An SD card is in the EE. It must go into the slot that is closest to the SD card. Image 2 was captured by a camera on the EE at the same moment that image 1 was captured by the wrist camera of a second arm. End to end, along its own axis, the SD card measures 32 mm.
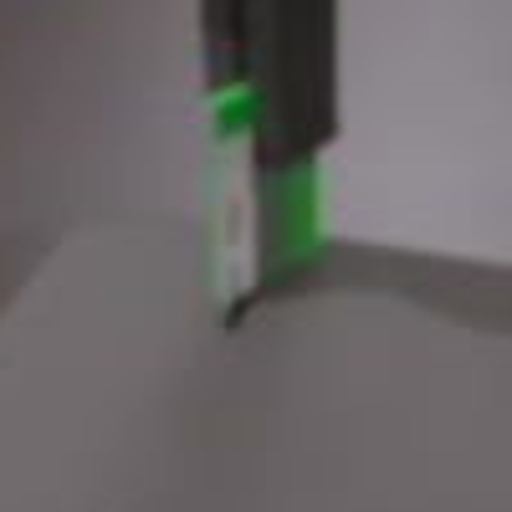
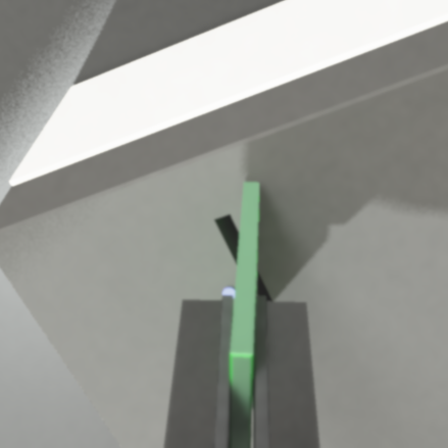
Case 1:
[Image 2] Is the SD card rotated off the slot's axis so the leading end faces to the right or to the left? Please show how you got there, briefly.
Leading end at (250, 255)
30 mm back along its center line: (240, 430)
If it were straight, that would be at (249, 428)
The difference has a component of 8.2 px to the left
At about 9.85 px/mm, that's 8.2 / 9.85 = 0.8 mm
Its back end leans asin(0.8 / 30) = 2° that way, so its leading end points to the right
Answer: Right
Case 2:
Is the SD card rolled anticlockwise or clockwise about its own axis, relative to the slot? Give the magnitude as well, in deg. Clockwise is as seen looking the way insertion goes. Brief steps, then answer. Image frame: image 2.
Across its leading end, its midline runs from (242, 255) to (257, 256)
Matched to the slot, that would run from (243, 257) to (257, 253)
So it's rolled about 23° clockwise
Answer: Clockwise, 23 deg
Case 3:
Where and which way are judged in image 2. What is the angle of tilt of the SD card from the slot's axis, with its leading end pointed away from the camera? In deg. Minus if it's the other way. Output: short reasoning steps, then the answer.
If it were straight, the SD card would be seen about 35° from end-on
It's seen about 36° from end-on
Its back end leans 36 - 35 = 1° further from the camera, so its leading end points nearer to the camera
Answer: -1
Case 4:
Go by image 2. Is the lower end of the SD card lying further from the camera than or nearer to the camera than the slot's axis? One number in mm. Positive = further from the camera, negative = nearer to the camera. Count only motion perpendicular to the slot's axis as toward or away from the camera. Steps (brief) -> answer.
Image 2: leading end at (250, 255), slot at (255, 283)
Image 1: leading end at (266, 274), slot at (249, 290)
Let g be the gap along the axis, d the offset away from image 2's camera, and s the offset to the right in image 2
s ≈ -0.7 mm
In image 2 it looks -3.8 mm out along the axis: 0.6 g + 0.8 d = -3.8
In image 1 it looks 2.5 mm out along the axis: 0.88 g - 0.39 d - 0.29 s = 2.5
Solving: g = 0.4 mm, d = -5.0 mm
Answer: -5.0
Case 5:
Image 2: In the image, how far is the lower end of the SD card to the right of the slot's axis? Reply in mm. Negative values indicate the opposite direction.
-0.7
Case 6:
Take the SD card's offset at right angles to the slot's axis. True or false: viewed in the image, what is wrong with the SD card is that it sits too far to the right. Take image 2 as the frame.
False
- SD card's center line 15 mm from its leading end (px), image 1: (265, 185)
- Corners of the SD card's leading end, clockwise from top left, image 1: (210, 303), (307, 245), (317, 248), (222, 307)
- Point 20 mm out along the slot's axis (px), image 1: (251, 169)
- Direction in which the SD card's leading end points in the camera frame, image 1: [0.06, 0.76, 0.65]
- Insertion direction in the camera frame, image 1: [0.04, 0.76, 0.65]
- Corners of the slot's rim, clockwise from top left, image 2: (213, 219), (230, 213), (293, 342), (277, 347)
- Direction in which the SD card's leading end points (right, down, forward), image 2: [0.05, -0.43, 0.90]
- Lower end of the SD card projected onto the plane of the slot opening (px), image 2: (250, 254)
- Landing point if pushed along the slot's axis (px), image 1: (266, 276)
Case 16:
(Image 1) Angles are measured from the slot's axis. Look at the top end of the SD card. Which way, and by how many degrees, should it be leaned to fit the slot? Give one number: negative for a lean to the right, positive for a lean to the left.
-2°
